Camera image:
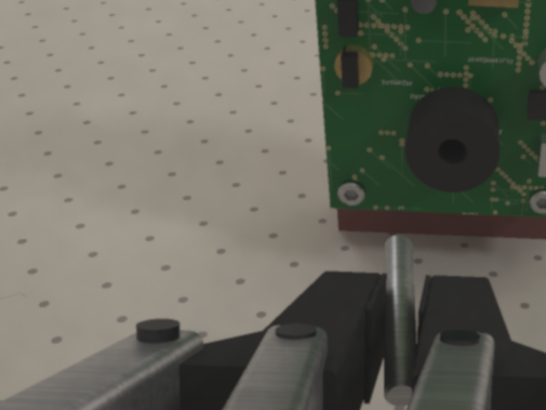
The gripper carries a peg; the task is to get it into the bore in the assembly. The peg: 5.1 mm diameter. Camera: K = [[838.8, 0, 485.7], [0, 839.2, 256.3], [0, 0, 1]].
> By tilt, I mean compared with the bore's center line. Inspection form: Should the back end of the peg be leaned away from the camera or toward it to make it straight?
The back end should be leaned 5° away from the camera.
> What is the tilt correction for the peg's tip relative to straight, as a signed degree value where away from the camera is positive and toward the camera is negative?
-5°
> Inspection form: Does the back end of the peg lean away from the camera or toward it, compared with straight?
The back end leans 5° toward the camera.
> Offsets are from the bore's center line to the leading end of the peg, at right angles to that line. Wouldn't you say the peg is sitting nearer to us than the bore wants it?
No
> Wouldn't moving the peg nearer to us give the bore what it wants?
Yes
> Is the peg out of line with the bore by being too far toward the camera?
No
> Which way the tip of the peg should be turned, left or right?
It should be turned to the right.
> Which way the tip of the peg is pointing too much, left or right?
It points too much to the left.
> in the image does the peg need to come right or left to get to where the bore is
right
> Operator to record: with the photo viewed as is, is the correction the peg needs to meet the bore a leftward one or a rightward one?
Rightward
